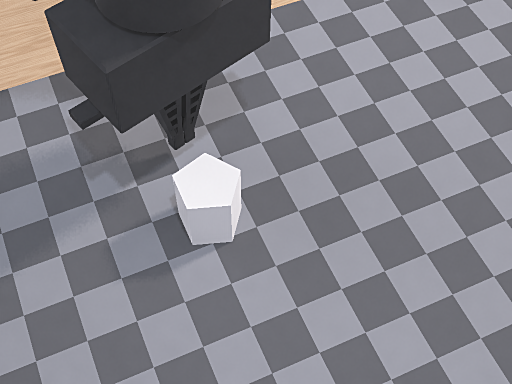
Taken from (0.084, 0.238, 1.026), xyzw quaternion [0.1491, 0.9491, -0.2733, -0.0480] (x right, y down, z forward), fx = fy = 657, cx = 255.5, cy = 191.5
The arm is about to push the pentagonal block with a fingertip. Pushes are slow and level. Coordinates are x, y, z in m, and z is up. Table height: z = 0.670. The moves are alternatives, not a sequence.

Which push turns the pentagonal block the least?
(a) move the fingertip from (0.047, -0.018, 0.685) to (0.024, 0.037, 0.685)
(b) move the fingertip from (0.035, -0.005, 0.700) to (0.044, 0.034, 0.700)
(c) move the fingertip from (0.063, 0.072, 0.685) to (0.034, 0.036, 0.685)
(b)

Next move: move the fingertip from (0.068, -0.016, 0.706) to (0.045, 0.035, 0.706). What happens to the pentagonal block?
It slides along with almost no turn.

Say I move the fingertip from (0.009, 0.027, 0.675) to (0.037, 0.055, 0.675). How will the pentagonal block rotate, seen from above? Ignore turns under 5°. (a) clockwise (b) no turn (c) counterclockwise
a

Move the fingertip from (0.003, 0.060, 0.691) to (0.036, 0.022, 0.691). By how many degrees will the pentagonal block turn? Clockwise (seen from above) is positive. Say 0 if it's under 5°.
-50
